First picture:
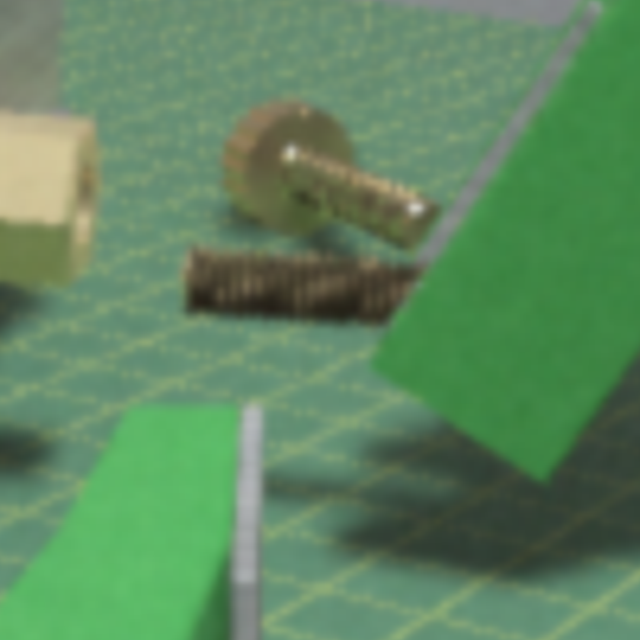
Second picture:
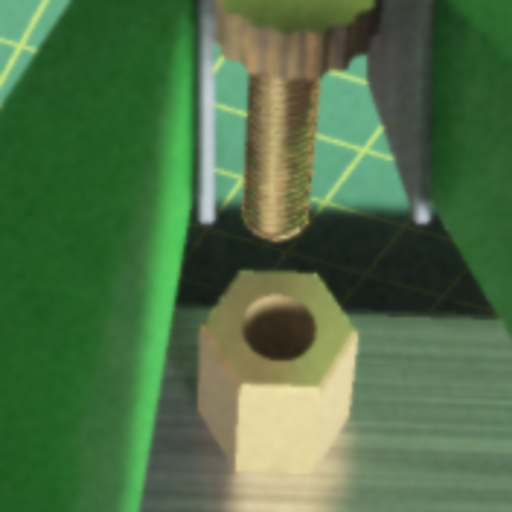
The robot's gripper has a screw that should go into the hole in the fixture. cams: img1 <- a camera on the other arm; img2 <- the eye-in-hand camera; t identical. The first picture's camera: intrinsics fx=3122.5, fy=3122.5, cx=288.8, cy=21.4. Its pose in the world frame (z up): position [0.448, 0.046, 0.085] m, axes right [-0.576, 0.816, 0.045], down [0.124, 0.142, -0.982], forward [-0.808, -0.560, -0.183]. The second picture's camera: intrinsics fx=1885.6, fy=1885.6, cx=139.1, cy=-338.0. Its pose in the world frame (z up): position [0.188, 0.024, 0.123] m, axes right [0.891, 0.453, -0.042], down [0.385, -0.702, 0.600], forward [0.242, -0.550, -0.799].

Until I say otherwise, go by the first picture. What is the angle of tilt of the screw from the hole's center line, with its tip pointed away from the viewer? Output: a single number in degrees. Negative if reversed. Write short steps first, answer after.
If it were straight, the screw would be seen about 81° from end-on
It's seen about 81° from end-on
Its tail end leans 81 - 81 = 0°
=> 0

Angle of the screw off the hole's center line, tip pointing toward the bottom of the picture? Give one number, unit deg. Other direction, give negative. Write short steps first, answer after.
Tip at (188, 280)
10 mm back along its center line: (314, 289)
If it were straight, that would be at (314, 291)
The difference has a component of 1.4 px toward the top of the picture
At about 12.84 px/mm, that's 1.4 / 12.84 = 0.1 mm
Its tail end leans asin(0.1 / 10) = 1° that way, so its tip points toward the bottom of the picture
=> 1

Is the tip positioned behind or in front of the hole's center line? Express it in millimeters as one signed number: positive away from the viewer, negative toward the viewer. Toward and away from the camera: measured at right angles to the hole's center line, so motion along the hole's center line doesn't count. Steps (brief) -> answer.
The first picture: tip at (188, 280), hole at (85, 203)
The second picture: tip at (275, 213), hole at (279, 327)
Let g be the gap along the axis, d the offset away from the first picture's camera, and s the offset downward in the first picture
s ≈ 5.4 mm
In the first picture it looks 8.5 mm out along the axis: 0.98 g + 0.19 d = 8.5
In the second picture it looks -1.0 mm across the axis (right is positive): -0.98 d + 0.18 s = -1.0
Solving: g = 8.3 mm, d = 2.0 mm
=> 2.0

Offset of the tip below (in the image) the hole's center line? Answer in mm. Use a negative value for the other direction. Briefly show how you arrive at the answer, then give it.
Tip at (188, 280), hole at (85, 203)
Gap along the axis ≈ 8.3 mm
Pushed straight in, it lands at (84, 272)
Its miss has a component of 68.9 px toward the bottom of the picture
Scale that way ≈ 12.74 px/mm
Offset = 68.9 / 12.74 = 5.4 mm
=> 5.4
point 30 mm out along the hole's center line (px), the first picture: (466, 233)
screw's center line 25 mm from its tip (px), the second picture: (288, 18)
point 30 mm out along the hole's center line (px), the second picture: (294, 100)
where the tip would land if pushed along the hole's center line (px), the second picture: (271, 271)

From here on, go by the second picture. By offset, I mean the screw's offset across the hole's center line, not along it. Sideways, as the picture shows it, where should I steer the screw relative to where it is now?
Further right

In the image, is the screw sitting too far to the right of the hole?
No
